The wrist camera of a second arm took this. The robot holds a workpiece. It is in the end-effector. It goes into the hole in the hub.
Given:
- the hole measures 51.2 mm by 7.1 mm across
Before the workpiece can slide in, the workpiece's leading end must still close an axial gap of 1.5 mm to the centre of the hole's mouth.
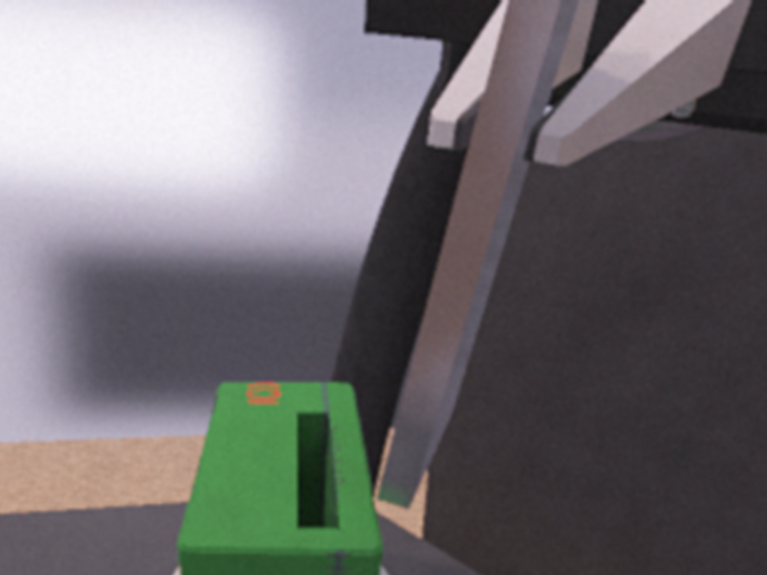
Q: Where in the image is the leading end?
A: [418, 451]

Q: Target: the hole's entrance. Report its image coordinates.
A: [315, 461]

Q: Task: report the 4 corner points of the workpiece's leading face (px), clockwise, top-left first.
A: [425, 407], [451, 414], [409, 510], [375, 500]

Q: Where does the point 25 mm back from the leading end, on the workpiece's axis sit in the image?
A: [455, 323]

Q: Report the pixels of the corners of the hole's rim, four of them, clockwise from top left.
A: [297, 411], [328, 412], [340, 529], [297, 528]

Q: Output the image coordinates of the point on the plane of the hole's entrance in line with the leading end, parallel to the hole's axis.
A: [417, 458]

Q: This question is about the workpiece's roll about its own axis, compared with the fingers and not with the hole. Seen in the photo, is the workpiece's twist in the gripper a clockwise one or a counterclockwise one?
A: It's a counterclockwise twist.

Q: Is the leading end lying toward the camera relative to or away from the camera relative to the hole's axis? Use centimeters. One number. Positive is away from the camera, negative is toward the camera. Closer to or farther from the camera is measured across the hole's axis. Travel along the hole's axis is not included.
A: 0.44

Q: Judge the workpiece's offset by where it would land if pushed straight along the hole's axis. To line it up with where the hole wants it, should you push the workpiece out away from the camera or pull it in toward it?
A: Pull in

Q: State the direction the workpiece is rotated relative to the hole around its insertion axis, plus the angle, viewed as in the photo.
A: clockwise, 19°

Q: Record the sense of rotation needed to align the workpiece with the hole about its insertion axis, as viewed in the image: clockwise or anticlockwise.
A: anticlockwise

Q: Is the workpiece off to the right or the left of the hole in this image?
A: The right

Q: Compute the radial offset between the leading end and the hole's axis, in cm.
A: 2.03
